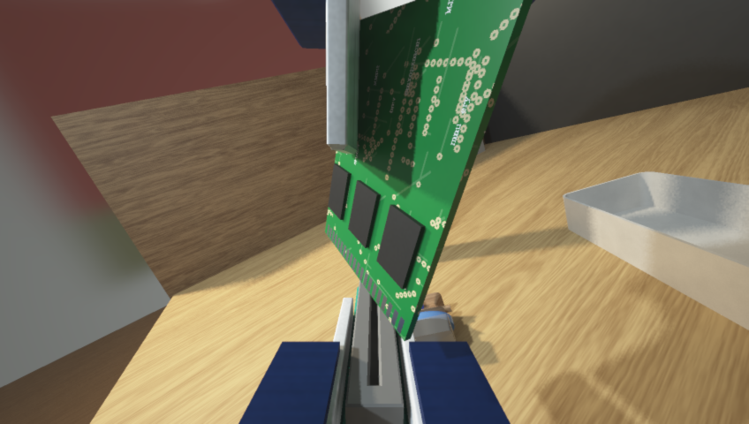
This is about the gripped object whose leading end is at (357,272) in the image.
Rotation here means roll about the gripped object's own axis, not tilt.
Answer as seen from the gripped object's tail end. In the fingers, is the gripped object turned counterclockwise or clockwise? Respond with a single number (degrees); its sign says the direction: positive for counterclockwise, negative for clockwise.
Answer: 31.3

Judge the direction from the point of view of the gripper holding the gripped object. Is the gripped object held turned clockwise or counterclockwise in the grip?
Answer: counterclockwise
